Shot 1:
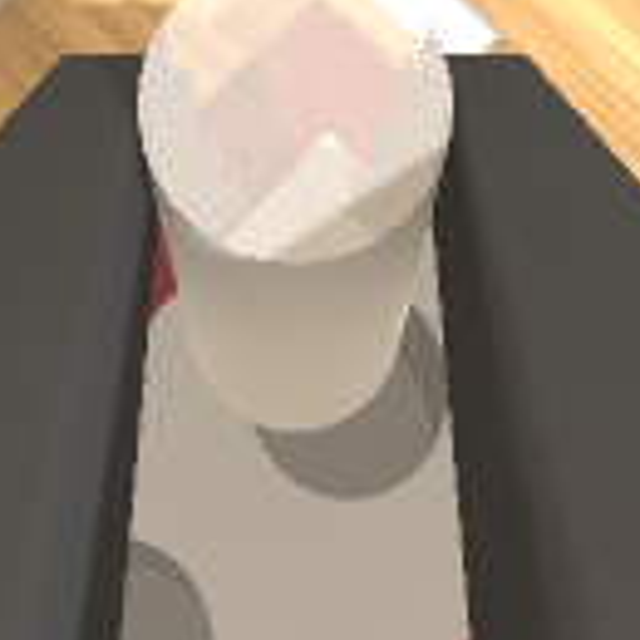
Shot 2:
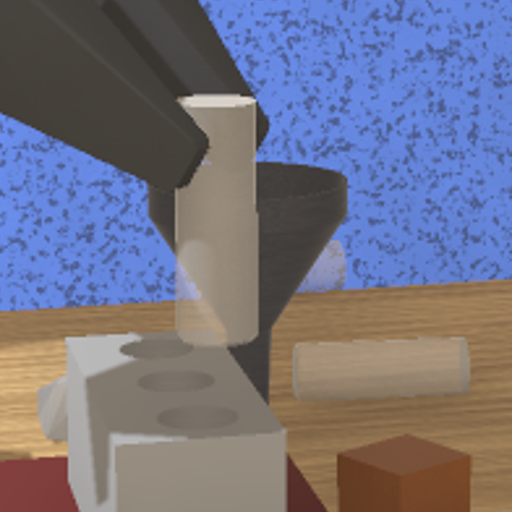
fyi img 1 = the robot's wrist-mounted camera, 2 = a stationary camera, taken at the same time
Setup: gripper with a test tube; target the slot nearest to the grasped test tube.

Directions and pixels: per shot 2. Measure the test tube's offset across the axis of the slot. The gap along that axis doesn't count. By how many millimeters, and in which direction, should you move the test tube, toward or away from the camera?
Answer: 2.8 mm toward the camera
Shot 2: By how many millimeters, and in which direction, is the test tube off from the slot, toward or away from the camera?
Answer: 2.8 mm away from the camera
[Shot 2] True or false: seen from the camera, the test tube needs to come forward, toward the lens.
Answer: True
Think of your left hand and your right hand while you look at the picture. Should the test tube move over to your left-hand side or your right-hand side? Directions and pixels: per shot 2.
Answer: It should move over to the left-hand side.
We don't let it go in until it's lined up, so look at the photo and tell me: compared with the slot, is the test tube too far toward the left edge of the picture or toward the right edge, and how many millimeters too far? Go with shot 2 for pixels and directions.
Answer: Toward the right edge, 4.8 mm
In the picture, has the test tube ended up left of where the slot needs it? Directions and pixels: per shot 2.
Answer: No
